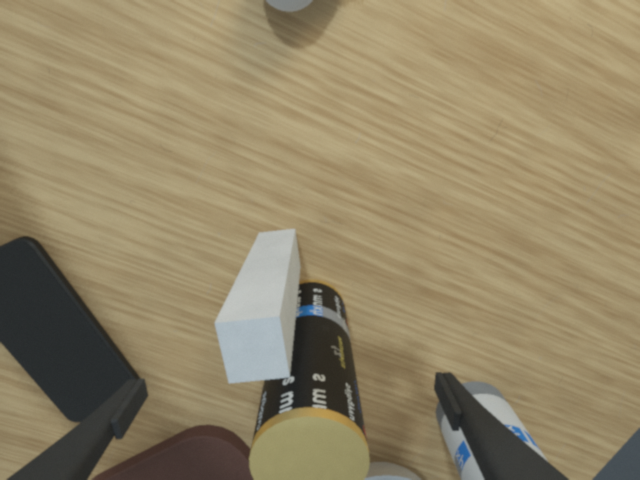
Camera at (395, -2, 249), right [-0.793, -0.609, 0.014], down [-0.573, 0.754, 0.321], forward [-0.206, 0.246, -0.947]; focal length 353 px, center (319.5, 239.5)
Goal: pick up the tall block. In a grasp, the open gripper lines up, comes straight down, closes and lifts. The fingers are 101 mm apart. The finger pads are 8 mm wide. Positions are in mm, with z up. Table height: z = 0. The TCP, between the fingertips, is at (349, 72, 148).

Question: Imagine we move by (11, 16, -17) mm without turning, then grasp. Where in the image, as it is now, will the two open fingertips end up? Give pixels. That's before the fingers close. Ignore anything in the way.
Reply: (122, 368) and (374, 363)

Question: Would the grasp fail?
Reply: Yes

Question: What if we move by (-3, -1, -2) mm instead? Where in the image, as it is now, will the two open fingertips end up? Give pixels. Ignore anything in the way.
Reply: (159, 383) and (440, 377)

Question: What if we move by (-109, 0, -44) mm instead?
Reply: (367, 426) and (555, 422)

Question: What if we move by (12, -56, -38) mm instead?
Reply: (231, 215) and (478, 211)

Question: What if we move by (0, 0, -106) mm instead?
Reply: (222, 267) and (380, 264)

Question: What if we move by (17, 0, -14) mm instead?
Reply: (124, 339) and (390, 334)

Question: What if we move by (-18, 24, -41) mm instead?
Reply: (194, 375) and (400, 370)

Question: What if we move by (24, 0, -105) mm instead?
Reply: (189, 246) and (352, 243)
